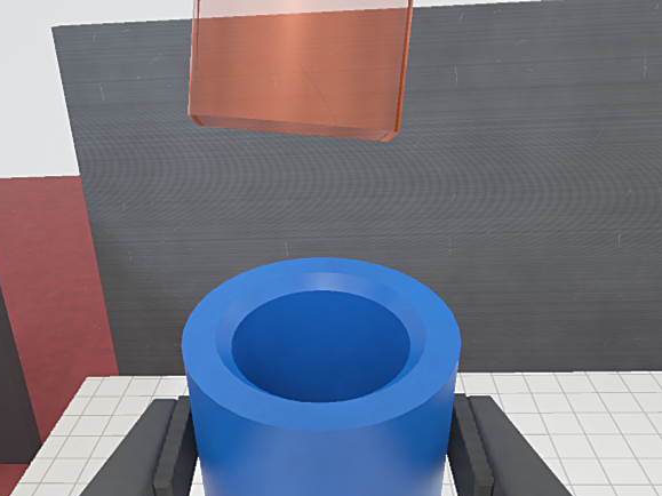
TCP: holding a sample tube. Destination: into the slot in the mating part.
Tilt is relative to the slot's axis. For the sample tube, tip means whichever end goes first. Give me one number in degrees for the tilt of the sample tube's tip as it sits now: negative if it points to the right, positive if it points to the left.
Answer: +6°
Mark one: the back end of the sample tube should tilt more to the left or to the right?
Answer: left
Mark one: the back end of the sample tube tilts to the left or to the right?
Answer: right
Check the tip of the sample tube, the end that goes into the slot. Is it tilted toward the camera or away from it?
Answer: Toward the camera
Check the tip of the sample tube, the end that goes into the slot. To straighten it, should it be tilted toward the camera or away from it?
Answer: Away from it
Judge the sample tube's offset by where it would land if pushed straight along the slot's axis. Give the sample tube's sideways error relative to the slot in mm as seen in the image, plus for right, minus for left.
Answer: -2.7 mm
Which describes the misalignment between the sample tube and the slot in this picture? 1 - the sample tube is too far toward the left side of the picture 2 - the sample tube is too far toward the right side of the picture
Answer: 1
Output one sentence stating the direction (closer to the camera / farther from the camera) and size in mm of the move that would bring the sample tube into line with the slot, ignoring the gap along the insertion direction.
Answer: Move it 5.6 mm farther from the camera.
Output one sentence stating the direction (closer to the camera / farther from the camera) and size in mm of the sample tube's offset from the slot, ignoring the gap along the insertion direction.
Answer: The sample tube is 5.6 mm closer to the camera.
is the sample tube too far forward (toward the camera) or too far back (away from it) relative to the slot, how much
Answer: too far forward, 5.6 mm
